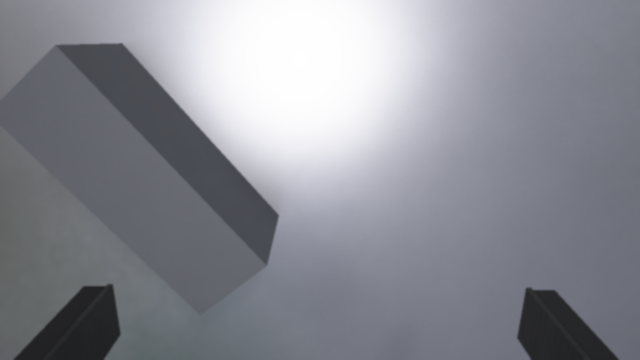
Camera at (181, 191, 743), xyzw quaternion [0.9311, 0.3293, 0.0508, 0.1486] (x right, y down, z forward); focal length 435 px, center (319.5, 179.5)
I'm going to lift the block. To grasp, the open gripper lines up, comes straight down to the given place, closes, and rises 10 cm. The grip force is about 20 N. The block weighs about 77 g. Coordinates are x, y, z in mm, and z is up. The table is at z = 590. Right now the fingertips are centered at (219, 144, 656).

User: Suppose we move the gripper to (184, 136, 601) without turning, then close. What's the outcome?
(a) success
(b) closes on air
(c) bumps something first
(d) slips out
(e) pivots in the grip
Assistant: a

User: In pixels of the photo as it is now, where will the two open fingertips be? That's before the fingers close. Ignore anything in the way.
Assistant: (88, 173) and (362, 176)

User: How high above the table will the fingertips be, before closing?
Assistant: 11 mm

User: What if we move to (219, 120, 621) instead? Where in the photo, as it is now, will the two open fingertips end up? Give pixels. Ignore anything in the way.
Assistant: (127, 294) and (417, 297)

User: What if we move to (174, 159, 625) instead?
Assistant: (53, 115) and (397, 118)

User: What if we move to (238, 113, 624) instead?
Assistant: (161, 345) and (446, 347)

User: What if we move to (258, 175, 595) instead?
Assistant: (328, 210) and (584, 212)
